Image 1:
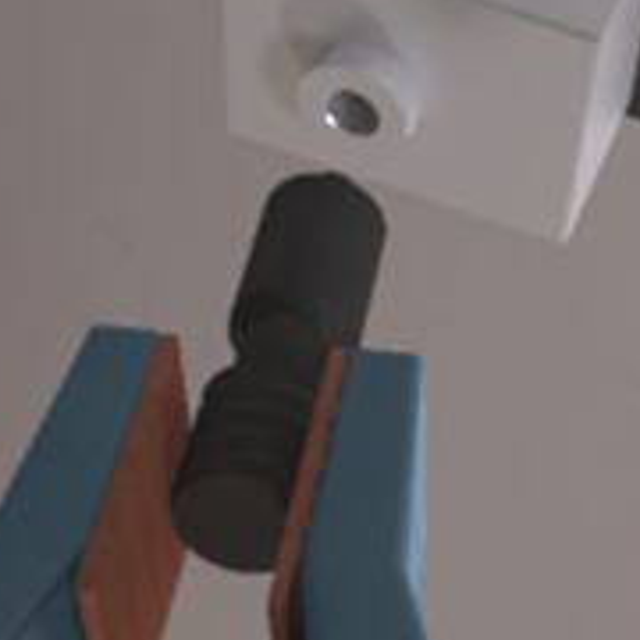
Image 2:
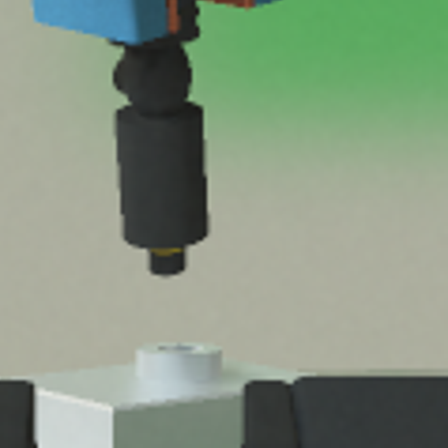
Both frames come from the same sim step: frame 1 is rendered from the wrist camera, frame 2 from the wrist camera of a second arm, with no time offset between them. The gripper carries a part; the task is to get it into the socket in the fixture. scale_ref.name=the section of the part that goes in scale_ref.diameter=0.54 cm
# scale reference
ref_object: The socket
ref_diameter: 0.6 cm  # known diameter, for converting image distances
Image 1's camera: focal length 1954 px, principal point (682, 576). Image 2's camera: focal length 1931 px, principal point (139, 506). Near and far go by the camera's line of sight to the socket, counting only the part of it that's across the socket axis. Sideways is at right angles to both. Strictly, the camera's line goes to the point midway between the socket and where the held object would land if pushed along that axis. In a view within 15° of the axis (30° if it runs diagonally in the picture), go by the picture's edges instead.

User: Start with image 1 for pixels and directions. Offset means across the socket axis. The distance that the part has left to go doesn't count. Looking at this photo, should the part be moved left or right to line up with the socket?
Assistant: It should be moved left.
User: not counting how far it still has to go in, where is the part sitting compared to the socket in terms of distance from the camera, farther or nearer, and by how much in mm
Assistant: nearer, 1.5 mm
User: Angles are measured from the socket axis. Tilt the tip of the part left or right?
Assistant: Right
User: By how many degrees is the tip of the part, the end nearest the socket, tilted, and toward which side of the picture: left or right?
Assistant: 8° to the left
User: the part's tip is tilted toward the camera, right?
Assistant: no
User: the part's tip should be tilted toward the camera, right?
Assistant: yes
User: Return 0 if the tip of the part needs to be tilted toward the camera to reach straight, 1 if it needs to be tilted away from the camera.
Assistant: 0
